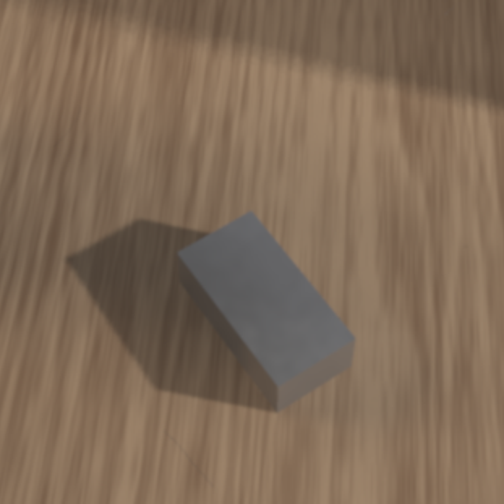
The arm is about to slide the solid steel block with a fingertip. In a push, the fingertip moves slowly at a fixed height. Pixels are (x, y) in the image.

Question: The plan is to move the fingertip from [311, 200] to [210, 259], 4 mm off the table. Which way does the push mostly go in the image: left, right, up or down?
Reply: left

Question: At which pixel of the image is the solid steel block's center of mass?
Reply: [263, 309]

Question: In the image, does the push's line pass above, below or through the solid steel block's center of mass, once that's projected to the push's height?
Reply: Above it

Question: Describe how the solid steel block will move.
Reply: It slides, and turns counterclockwise by about 40° (seen from above).
